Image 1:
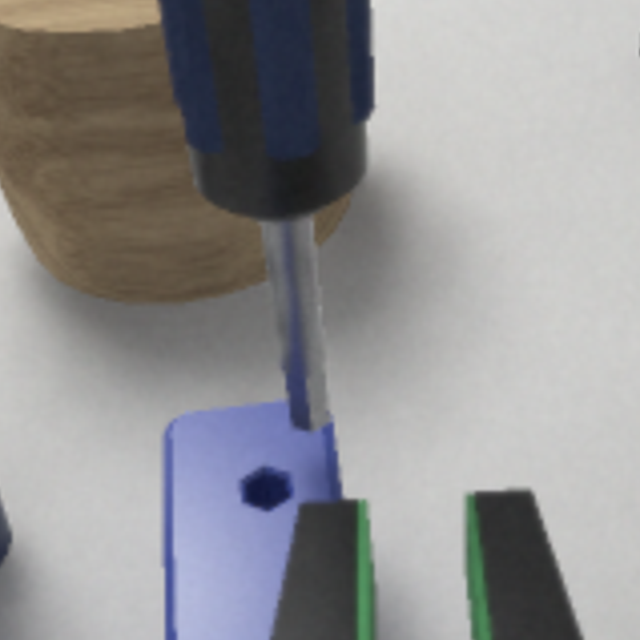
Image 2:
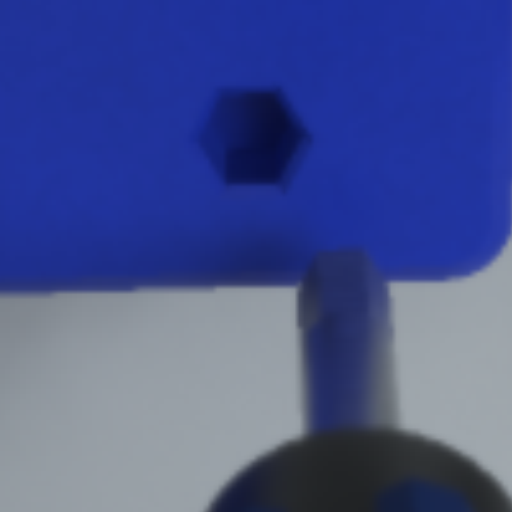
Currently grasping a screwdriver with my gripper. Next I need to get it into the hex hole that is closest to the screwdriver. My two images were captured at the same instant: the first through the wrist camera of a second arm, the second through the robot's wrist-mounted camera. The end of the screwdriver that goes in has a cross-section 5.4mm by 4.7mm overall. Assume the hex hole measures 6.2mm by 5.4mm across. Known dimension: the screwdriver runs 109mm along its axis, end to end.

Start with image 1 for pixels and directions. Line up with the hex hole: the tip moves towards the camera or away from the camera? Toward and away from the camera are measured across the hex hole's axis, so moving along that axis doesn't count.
Towards
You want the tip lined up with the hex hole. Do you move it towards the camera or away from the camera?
Towards
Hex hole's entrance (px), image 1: [266, 488]
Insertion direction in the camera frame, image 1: [0.02, 0.63, 0.78]
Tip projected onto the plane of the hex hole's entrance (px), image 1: [313, 450]
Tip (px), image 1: [309, 418]
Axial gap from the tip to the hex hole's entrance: 6.0 mm
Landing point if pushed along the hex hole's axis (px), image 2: [340, 246]
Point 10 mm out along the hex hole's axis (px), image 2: [249, 207]
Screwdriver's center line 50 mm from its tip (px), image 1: [268, 58]
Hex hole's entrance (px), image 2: [249, 143]
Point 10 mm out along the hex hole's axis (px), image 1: [256, 435]
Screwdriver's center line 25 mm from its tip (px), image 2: [354, 476]
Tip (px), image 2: [343, 286]
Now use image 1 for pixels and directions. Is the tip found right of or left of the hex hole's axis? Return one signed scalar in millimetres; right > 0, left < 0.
6.6
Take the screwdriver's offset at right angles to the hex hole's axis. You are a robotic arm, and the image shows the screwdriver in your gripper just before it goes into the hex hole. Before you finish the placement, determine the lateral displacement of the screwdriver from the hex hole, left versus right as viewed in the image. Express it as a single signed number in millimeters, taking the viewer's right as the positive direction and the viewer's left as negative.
+6.6 mm
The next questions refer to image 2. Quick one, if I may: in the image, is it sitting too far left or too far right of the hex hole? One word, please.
right
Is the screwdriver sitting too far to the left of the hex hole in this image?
No
